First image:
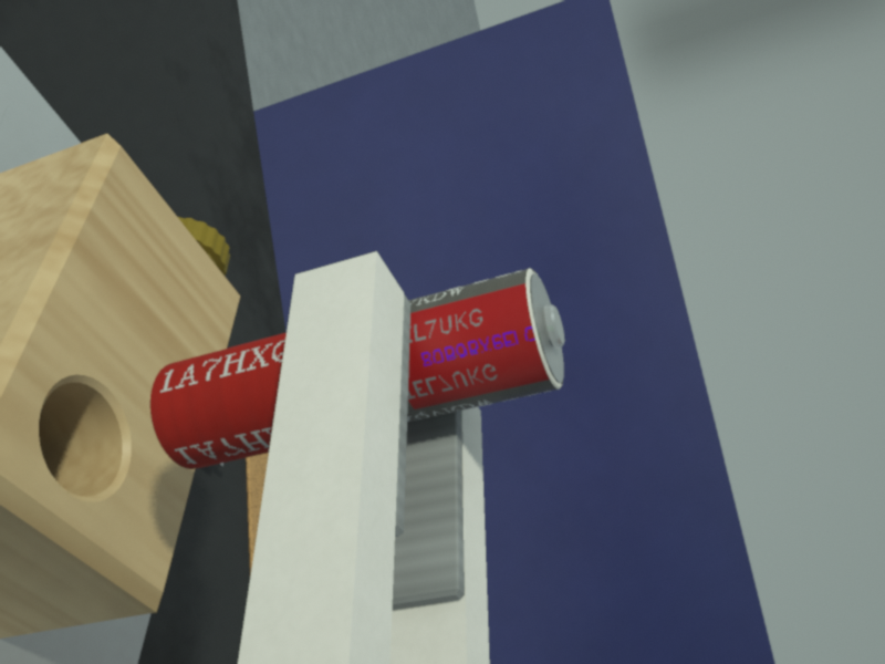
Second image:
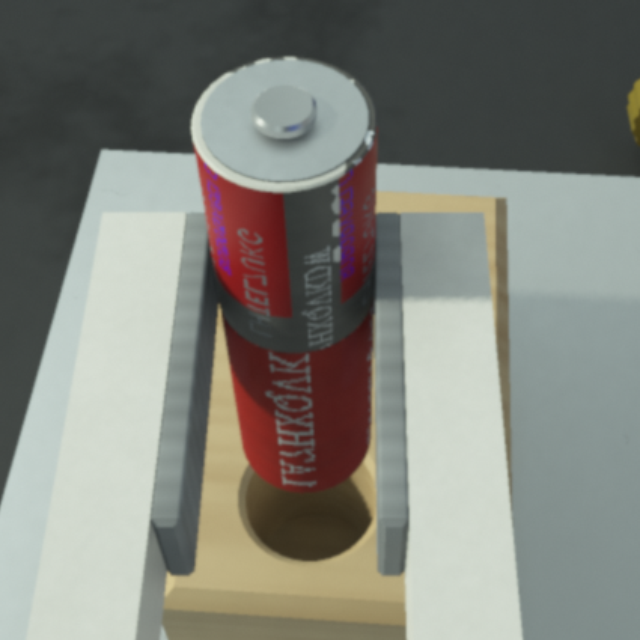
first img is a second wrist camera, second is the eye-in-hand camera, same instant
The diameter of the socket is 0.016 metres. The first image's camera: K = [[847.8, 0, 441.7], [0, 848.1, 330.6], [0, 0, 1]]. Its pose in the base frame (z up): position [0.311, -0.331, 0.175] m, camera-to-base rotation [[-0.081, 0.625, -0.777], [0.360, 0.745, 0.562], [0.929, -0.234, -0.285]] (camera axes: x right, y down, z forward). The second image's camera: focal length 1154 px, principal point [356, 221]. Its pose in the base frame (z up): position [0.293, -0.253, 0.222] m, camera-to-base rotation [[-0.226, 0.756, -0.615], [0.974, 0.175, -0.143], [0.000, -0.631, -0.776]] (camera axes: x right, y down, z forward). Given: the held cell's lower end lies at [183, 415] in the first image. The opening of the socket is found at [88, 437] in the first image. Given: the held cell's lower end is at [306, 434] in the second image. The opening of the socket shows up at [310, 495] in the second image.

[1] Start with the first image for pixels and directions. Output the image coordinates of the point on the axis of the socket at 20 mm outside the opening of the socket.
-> [211, 407]

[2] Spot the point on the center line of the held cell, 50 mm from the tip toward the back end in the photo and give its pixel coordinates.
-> [548, 327]

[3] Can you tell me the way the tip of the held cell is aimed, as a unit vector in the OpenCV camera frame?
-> [-0.93, 0.23, 0.29]

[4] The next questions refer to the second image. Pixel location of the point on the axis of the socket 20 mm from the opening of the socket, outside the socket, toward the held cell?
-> [305, 412]

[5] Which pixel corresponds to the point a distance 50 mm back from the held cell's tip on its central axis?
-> [284, 117]

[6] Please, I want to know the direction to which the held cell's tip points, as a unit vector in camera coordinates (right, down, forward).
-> [0.00, 0.63, 0.78]

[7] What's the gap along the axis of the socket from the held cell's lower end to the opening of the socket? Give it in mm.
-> 15.6 mm

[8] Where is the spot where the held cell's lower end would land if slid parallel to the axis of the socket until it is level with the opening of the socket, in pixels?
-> [310, 497]

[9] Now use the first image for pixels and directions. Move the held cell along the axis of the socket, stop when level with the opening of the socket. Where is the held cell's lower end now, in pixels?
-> [87, 439]

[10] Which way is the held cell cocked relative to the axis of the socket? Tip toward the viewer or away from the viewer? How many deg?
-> Away, 0.1°

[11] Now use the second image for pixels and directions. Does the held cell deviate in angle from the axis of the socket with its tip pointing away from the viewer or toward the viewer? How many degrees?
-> Away, 0.2°
